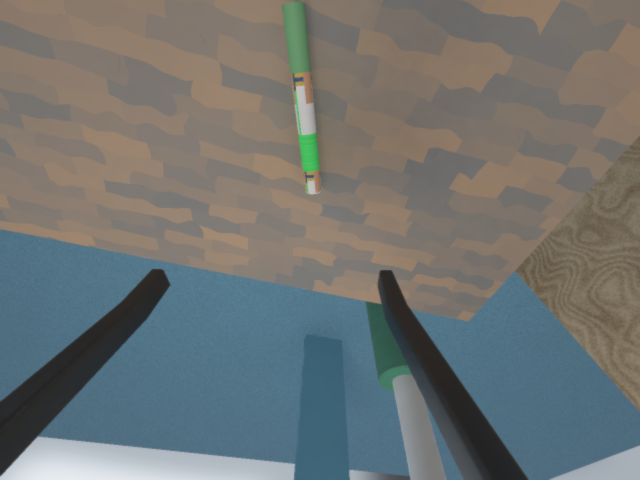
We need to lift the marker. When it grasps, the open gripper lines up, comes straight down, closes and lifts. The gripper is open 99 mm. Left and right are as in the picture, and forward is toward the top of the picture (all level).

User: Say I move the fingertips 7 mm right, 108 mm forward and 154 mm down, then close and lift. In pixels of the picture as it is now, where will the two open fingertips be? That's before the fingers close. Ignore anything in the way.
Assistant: (232, 17) and (371, 15)

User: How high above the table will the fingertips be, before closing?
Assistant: 6 mm

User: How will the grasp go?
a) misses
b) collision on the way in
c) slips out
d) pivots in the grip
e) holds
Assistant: e
